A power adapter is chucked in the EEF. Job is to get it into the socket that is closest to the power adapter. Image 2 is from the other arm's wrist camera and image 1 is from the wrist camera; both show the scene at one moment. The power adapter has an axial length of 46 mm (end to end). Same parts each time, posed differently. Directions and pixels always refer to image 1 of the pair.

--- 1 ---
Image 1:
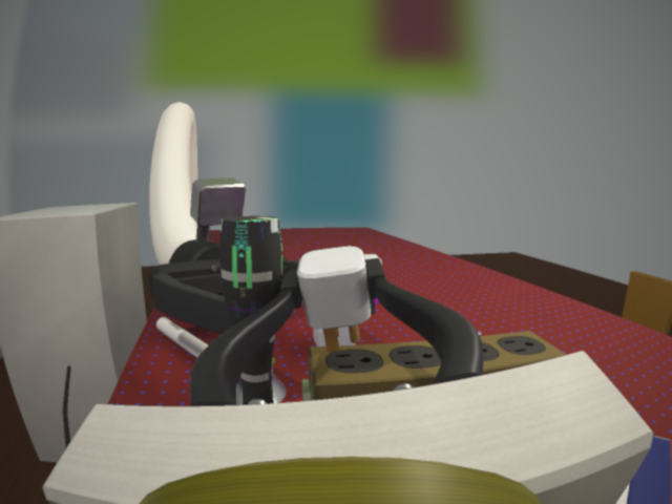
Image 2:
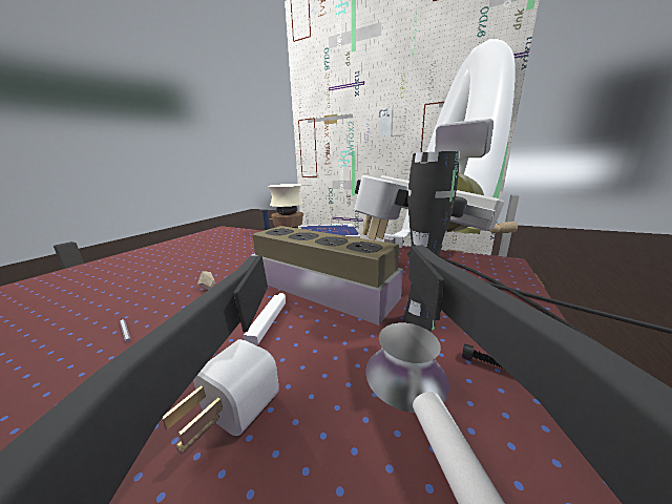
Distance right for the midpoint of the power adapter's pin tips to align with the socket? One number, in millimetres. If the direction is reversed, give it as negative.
+5.8
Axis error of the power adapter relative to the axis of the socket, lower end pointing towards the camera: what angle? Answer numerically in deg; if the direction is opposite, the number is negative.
-11
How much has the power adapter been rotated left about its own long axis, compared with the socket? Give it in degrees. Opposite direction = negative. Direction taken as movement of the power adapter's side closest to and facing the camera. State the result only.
+7
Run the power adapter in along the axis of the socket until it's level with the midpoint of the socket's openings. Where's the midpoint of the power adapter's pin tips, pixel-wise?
(342, 360)
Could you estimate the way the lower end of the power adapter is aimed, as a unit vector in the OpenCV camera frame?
[0.14, 0.93, 0.35]

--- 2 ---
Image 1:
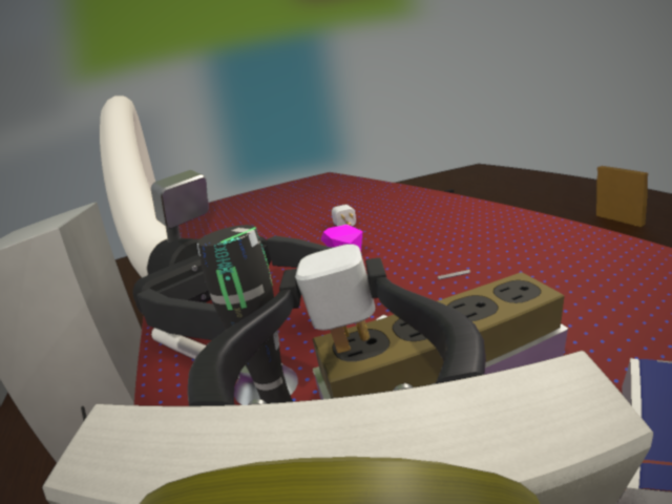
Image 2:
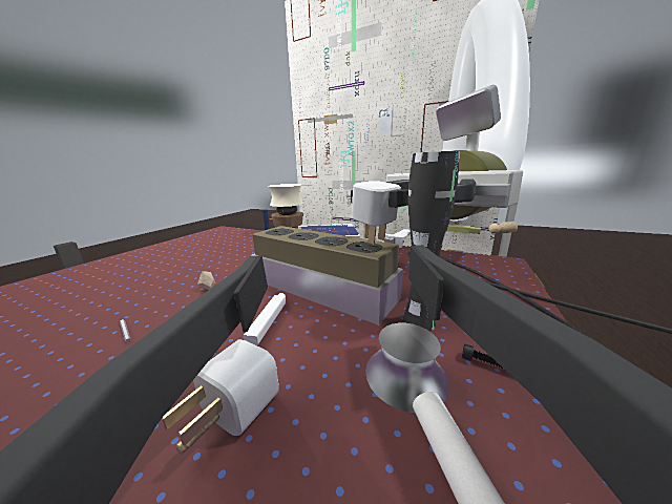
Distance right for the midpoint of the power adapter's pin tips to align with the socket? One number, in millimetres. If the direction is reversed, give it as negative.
+3.2
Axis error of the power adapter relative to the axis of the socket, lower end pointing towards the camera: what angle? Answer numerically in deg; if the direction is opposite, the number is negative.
+2
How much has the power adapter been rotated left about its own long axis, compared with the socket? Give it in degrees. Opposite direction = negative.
+14
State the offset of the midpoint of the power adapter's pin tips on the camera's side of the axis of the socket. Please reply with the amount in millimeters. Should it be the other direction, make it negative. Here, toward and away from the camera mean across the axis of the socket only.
+5.2
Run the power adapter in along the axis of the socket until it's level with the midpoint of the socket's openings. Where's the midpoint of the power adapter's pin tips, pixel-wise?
(355, 351)
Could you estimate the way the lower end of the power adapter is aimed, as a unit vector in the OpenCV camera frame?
[0.28, 0.91, 0.30]

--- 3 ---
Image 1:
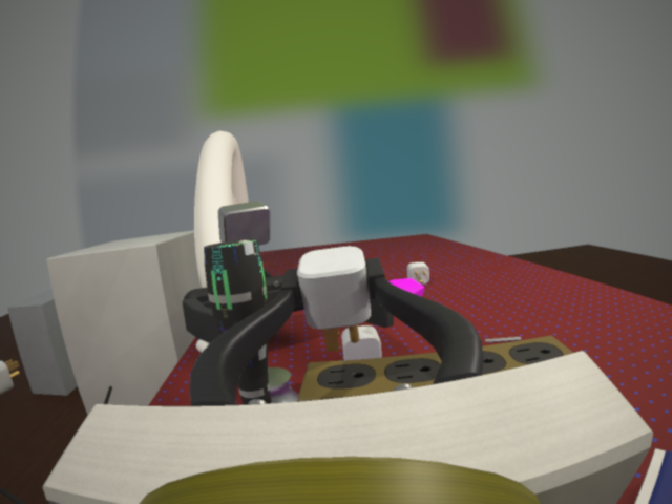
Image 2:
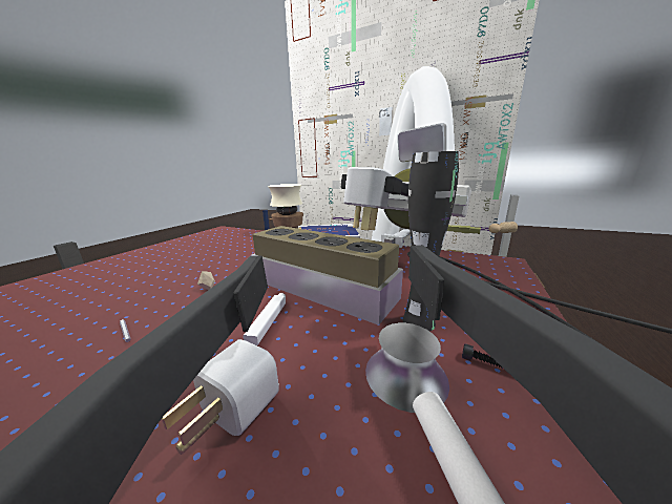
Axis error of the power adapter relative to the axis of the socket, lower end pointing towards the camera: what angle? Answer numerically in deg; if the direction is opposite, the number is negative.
-12
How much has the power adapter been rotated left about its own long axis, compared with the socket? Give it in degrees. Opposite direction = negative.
-2
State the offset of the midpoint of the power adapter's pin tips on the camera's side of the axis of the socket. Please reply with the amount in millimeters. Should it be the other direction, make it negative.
-4.8
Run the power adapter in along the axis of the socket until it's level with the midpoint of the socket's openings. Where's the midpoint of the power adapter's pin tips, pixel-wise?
(346, 371)
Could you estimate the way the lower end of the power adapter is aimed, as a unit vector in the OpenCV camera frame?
[0.14, 0.93, 0.35]
